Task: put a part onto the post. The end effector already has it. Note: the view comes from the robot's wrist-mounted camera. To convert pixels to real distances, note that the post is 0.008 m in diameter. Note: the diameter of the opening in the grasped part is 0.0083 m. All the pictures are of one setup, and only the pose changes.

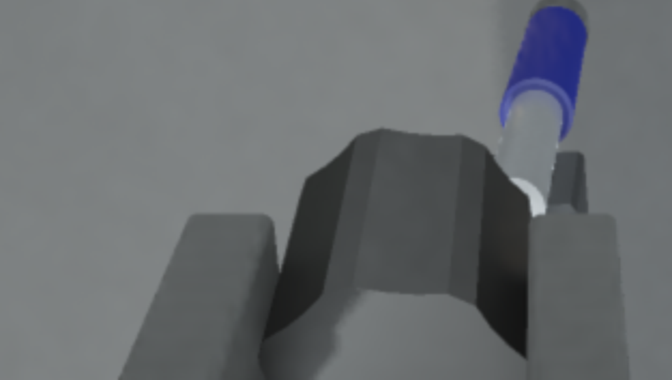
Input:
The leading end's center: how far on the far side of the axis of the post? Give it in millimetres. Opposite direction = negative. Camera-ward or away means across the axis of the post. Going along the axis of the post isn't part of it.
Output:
-2.0
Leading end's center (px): (416, 213)
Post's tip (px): (512, 208)
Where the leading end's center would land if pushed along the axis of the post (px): (436, 166)
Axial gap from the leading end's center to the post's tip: 12.5 mm

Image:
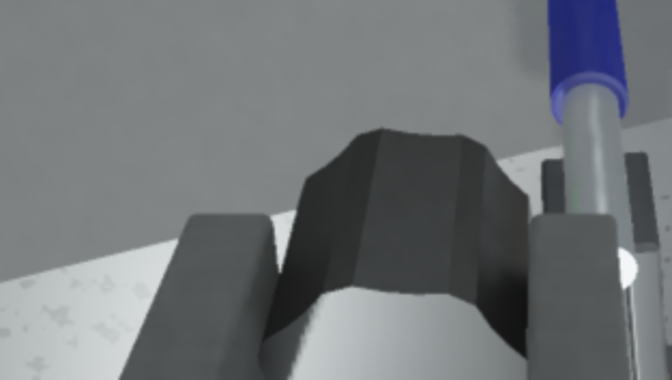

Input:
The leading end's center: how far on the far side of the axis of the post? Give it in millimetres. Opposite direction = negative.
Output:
-9.7
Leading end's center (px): (416, 213)
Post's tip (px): (602, 270)
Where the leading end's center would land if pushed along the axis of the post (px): (417, 206)
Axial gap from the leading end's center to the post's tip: 1.2 mm

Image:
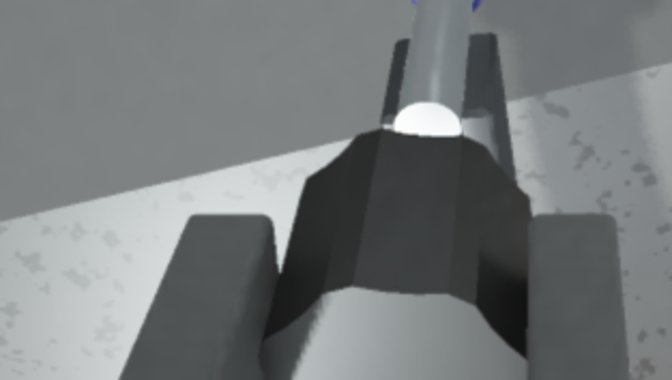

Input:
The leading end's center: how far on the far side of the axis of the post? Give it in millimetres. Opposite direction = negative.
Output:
0.0
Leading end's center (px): (416, 213)
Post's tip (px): (427, 128)
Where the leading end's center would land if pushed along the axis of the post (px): (427, 128)
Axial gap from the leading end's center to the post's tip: 14.2 mm

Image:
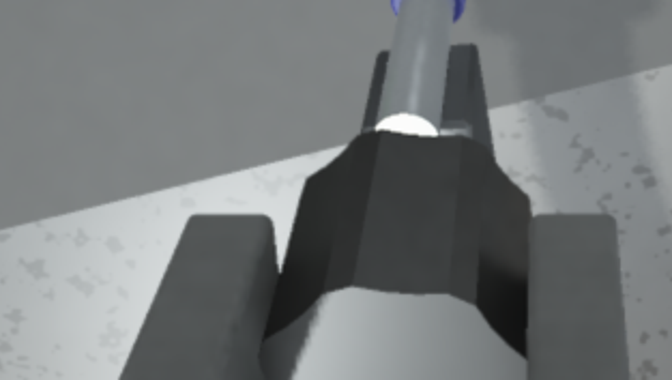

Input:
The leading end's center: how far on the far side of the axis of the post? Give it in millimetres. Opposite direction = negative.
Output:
-2.8
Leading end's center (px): (416, 213)
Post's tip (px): (405, 140)
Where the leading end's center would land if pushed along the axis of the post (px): (428, 125)
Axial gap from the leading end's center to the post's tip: 14.7 mm

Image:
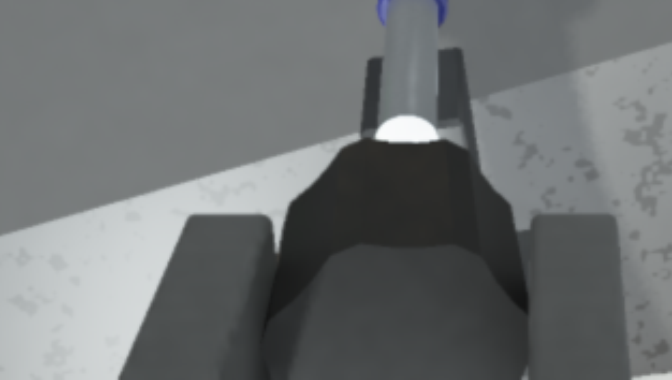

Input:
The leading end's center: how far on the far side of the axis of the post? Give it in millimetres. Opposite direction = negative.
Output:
-6.6
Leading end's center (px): (399, 237)
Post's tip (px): (406, 139)
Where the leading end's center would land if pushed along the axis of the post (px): (406, 101)
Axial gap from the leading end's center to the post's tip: 23.5 mm

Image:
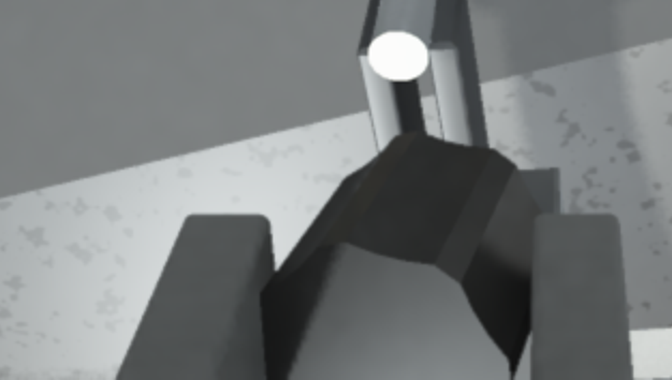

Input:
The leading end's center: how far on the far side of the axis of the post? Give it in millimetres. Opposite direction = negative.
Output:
-1.5
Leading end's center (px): (445, 234)
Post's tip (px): (398, 56)
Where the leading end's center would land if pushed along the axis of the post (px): (463, 56)
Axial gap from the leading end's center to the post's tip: 32.4 mm

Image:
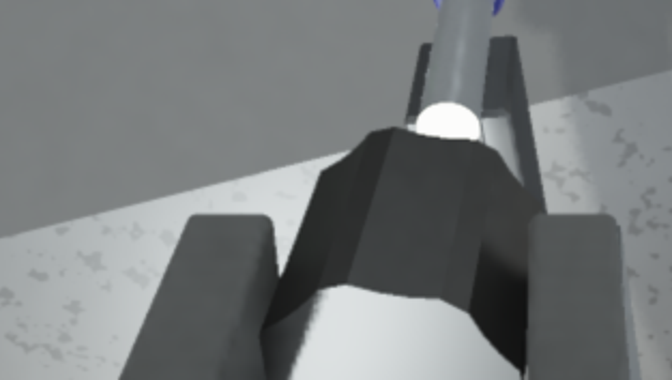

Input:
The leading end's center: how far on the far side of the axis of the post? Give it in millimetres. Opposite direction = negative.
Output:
-4.7
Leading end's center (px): (428, 213)
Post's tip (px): (448, 128)
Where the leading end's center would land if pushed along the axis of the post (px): (446, 99)
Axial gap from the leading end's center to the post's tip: 19.7 mm

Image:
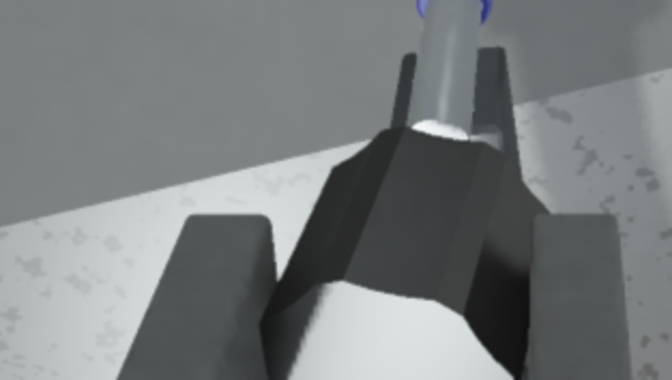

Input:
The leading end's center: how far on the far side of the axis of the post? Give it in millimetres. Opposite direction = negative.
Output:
-0.9
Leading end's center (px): (438, 214)
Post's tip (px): (436, 145)
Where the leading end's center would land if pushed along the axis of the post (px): (446, 141)
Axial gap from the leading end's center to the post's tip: 12.1 mm
